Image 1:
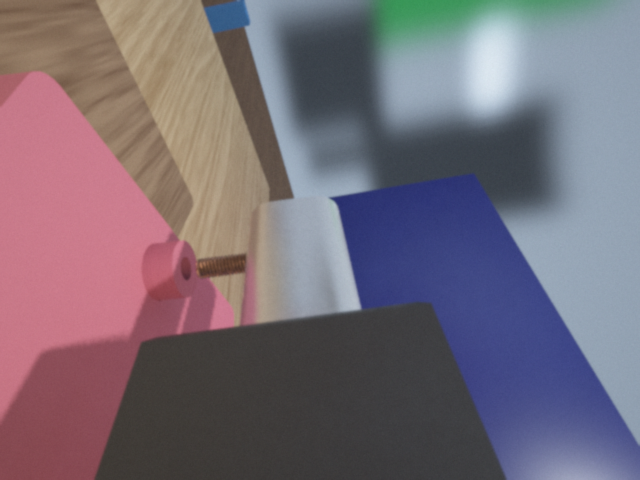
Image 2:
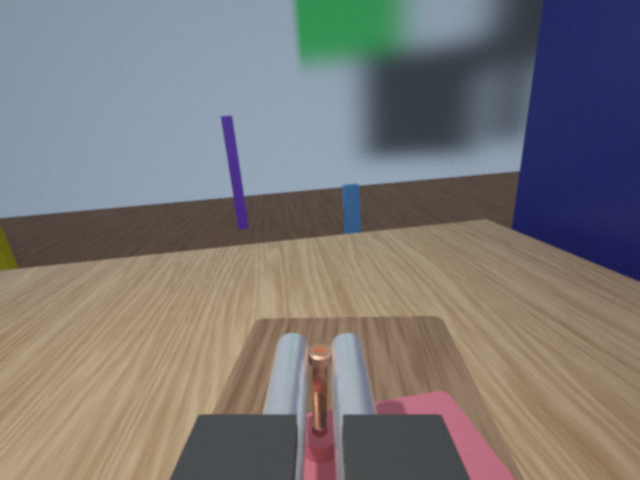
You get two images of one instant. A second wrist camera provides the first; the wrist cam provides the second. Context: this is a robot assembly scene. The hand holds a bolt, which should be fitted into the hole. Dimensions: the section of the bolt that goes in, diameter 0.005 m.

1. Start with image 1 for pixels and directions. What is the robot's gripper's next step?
It's lined up and straight, so push it straight in.
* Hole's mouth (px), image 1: (186, 268)
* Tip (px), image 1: (199, 268)
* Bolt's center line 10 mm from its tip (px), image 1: (241, 263)
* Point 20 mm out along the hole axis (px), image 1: (270, 258)
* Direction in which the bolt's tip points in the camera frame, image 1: [-0.99, 0.13, -0.01]
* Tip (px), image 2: (319, 424)
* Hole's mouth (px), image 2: (319, 430)
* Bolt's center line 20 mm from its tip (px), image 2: (319, 376)
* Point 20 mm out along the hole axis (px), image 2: (319, 384)
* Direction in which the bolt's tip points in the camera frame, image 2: [0.00, 0.96, 0.29]
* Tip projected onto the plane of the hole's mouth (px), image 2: (319, 431)
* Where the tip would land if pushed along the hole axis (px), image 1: (185, 270)
